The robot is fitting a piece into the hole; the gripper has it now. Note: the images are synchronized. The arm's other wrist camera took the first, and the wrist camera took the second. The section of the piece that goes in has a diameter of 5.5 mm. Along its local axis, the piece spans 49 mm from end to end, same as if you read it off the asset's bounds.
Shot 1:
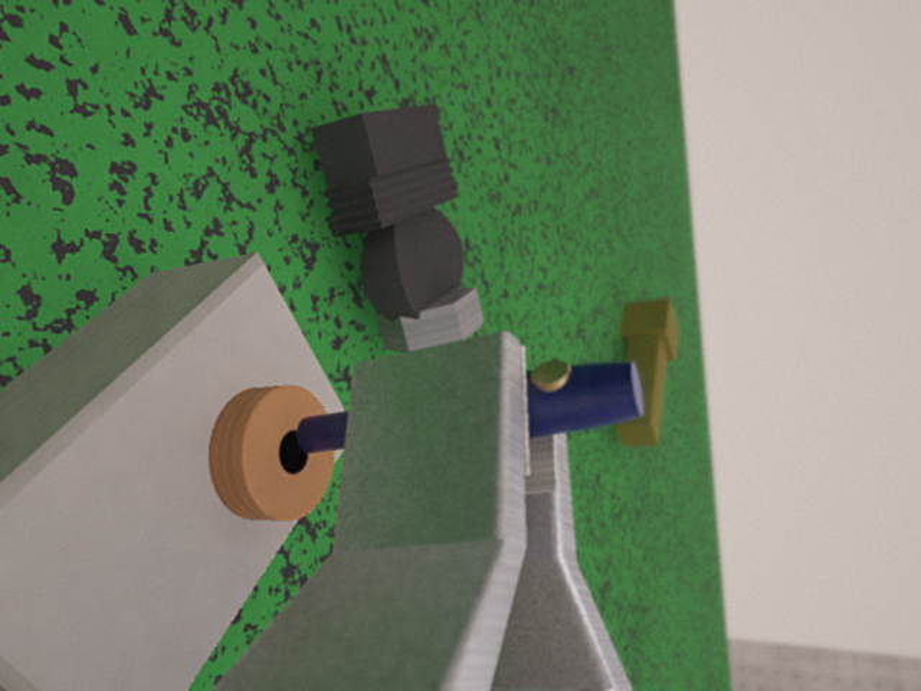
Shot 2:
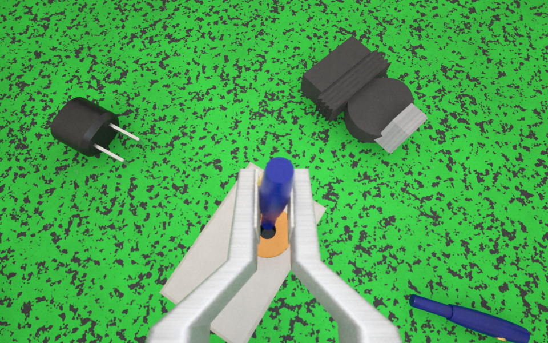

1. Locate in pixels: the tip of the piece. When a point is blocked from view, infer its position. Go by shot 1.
(307, 435)

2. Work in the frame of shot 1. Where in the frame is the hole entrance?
(294, 452)

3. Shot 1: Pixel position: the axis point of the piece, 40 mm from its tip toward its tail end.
(568, 398)

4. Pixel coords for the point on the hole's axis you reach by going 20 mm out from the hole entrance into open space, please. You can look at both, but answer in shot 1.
(408, 449)

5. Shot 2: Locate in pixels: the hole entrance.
(267, 230)

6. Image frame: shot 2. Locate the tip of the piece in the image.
(268, 222)

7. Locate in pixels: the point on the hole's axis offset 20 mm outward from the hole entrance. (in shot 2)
(266, 222)

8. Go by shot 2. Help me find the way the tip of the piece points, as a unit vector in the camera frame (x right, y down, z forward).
[-0.08, 0.41, 0.91]

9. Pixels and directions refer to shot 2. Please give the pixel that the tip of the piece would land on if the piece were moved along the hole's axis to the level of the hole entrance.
(268, 223)

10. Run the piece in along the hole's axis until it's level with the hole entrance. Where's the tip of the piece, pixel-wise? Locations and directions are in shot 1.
(298, 435)

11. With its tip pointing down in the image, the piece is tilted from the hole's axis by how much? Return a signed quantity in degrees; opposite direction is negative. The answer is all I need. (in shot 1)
5

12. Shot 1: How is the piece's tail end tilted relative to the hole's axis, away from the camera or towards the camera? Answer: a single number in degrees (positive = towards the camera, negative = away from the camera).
-6

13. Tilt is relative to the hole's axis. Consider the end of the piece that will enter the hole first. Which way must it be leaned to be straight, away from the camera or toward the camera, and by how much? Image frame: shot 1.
Away from the camera, 6°

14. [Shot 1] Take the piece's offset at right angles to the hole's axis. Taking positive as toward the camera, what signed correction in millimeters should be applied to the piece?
+0.9 mm

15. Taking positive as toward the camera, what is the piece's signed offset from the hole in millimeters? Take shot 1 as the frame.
-0.9 mm

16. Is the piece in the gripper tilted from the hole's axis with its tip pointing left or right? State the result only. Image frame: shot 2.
left

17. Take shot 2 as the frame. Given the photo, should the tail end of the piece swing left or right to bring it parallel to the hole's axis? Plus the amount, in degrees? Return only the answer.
left, 4°
